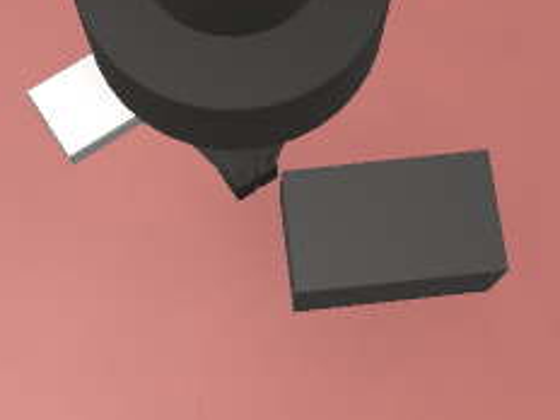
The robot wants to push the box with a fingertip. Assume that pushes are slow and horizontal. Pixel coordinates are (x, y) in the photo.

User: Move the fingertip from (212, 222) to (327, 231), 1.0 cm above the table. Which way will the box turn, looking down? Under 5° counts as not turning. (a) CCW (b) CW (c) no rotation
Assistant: c
